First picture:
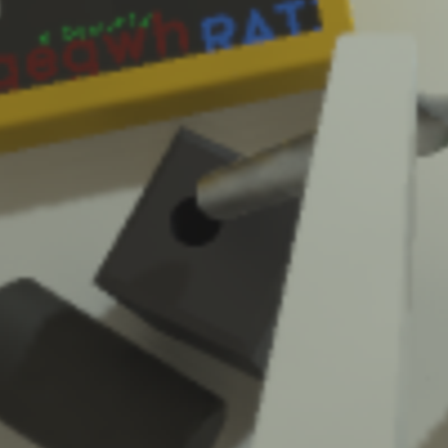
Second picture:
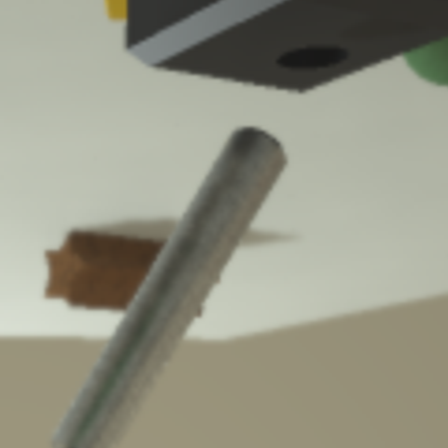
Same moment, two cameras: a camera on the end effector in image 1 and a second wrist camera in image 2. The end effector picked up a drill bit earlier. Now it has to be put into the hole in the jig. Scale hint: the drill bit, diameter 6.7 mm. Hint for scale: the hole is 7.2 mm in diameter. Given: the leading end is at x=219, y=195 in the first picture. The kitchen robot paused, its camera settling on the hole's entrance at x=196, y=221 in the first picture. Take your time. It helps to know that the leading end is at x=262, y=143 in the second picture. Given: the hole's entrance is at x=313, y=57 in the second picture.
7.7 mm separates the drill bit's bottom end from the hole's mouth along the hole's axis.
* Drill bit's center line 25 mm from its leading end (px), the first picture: x=297, y=167
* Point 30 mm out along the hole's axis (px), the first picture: x=145, y=158
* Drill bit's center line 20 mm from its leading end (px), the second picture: x=161, y=312
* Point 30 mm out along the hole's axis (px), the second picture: x=296, y=364
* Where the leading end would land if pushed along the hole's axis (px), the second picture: x=265, y=62
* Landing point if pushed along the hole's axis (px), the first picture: x=229, y=210

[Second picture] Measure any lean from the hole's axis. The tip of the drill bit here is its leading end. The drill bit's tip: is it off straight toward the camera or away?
Away, by 15°.

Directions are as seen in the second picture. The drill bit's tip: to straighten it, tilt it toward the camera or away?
Toward, by 15°.

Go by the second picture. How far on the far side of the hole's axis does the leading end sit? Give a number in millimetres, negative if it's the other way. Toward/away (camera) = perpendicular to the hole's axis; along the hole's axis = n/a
0.3

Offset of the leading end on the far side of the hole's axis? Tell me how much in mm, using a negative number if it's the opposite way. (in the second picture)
0.3

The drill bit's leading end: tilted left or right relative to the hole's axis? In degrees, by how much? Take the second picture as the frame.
28 deg right

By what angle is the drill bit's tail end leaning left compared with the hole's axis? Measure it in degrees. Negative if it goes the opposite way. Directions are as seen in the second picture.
28
